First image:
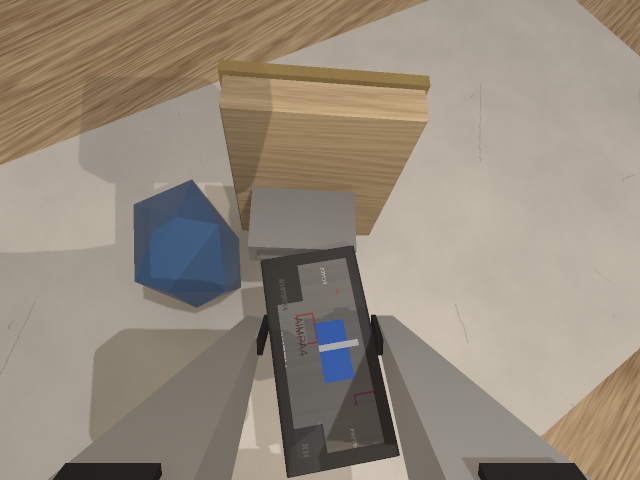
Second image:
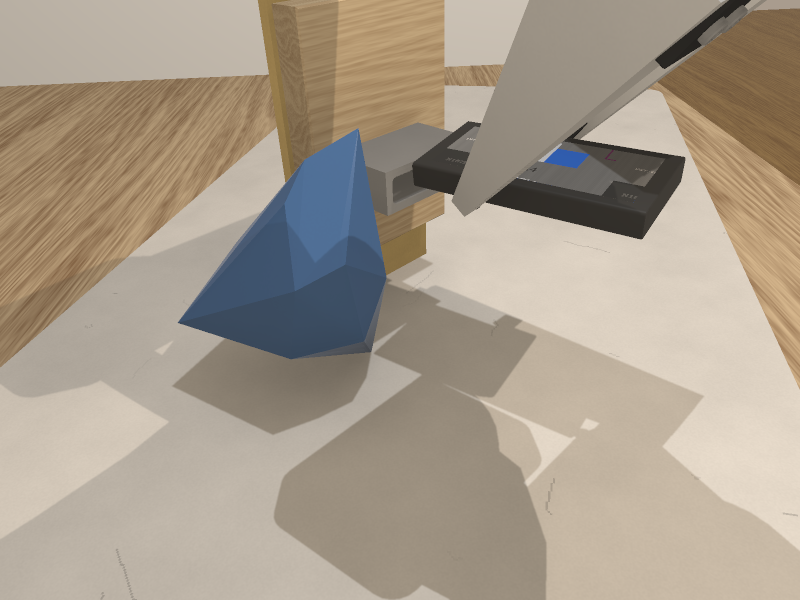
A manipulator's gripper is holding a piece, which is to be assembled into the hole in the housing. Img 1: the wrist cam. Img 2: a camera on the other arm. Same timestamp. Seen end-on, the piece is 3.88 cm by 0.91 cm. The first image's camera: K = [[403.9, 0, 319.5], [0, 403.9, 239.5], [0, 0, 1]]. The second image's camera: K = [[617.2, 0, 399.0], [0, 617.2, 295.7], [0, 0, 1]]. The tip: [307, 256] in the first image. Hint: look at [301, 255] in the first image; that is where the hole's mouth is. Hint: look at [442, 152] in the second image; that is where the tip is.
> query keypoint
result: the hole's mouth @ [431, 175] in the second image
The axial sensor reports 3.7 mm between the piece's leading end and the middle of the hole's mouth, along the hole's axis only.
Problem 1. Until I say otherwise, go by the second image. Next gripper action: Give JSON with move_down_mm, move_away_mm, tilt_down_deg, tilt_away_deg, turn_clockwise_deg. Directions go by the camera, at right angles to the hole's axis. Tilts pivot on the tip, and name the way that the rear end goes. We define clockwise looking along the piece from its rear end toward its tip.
{"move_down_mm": 9.0, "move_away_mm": 2.5, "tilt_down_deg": 5, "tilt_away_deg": -8, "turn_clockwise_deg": 6}

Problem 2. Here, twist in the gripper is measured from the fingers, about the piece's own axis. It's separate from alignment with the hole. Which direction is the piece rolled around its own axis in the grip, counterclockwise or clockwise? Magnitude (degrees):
0 degrees
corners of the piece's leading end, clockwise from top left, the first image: [259, 259], [354, 244], [352, 252], [262, 267]
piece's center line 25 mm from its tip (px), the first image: [317, 314]
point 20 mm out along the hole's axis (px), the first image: [300, 299]
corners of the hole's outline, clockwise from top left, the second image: [392, 179], [465, 147], [465, 171], [394, 204]
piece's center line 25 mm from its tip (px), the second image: [504, 164]
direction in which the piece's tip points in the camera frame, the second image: [-0.82, -0.29, 0.50]
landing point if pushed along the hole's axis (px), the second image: [434, 149]
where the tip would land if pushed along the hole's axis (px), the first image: [307, 247]

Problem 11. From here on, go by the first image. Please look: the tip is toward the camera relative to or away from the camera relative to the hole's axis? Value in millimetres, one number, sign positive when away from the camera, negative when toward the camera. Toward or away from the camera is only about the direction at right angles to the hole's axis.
-9.0

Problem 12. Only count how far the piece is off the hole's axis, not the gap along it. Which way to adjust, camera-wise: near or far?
Far.

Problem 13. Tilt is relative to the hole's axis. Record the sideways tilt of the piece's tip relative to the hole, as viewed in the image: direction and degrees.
Left, 10°
